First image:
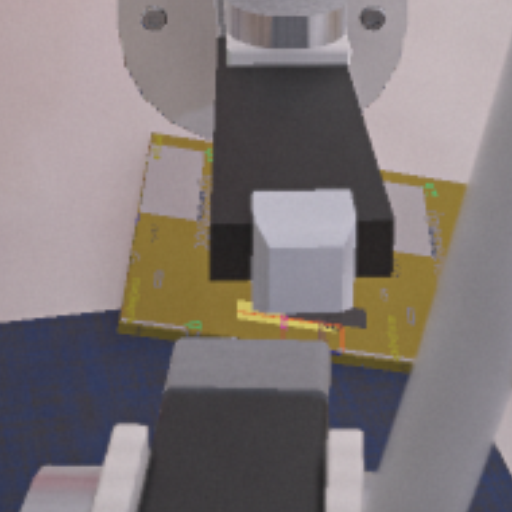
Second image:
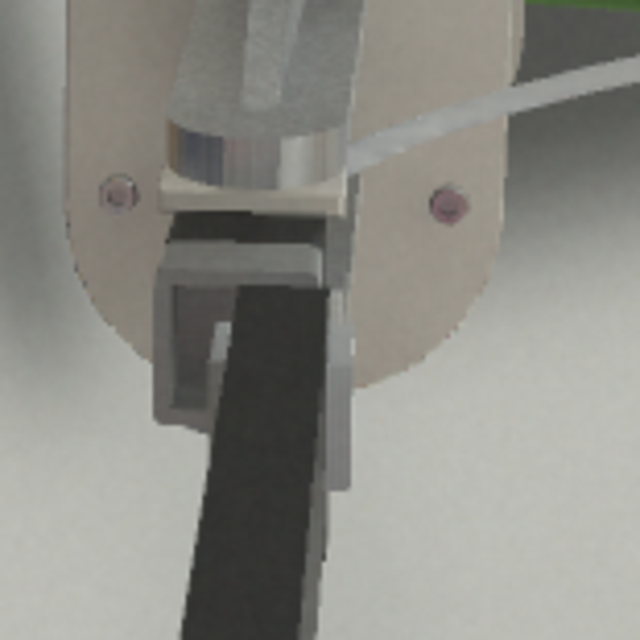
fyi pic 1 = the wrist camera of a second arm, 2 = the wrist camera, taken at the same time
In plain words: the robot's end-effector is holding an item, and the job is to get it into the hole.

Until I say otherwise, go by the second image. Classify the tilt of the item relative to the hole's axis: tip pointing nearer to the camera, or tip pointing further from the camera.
nearer
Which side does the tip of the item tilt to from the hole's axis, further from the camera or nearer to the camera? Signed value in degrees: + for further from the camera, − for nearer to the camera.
-6
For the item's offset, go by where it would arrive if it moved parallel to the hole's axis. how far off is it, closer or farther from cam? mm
closer, 4.5 mm
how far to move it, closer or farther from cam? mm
farther, 4.5 mm
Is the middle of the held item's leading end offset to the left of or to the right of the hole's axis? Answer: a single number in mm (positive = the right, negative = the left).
4.0
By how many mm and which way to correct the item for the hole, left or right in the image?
4.0 mm left
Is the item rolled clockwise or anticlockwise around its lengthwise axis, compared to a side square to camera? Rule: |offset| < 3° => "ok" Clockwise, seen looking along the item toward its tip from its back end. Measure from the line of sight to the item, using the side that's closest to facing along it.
anticlockwise
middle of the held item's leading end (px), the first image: [306, 280]
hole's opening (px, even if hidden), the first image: [251, 406]
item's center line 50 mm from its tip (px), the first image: [280, 73]
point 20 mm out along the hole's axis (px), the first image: [267, 273]
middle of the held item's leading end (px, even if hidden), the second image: [287, 365]
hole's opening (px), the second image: [235, 349]
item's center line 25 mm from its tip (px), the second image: [261, 582]
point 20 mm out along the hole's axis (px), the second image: [214, 469]
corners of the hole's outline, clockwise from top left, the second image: [171, 285], [302, 289], [299, 412], [169, 409]
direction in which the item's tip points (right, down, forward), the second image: [0.00, -0.25, 0.97]
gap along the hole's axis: 11.9 mm
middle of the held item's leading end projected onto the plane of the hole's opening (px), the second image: [294, 301]
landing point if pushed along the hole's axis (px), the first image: [301, 361]
